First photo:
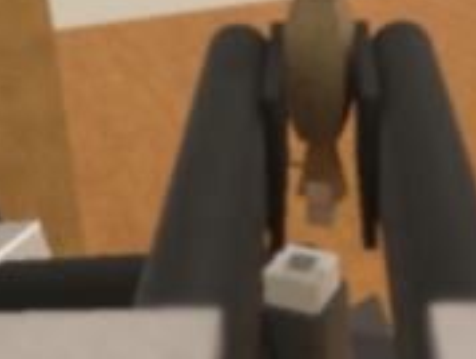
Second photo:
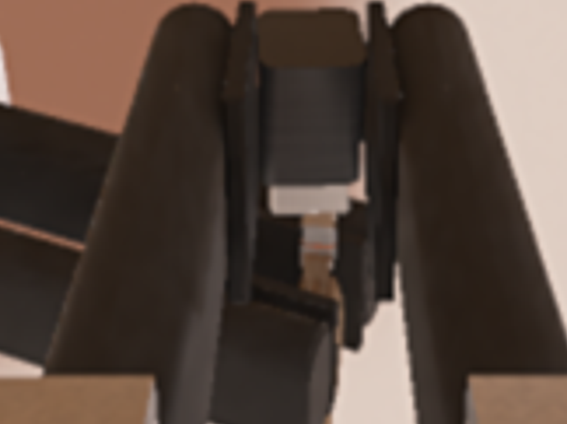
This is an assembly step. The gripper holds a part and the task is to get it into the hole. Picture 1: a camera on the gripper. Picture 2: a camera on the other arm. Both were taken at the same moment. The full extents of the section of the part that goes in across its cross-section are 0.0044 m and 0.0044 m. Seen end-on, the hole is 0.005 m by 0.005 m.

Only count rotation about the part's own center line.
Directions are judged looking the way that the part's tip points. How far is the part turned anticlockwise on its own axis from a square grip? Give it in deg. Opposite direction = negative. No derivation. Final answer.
-18
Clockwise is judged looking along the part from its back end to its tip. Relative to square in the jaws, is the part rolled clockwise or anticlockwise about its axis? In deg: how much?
Clockwise, 18 deg
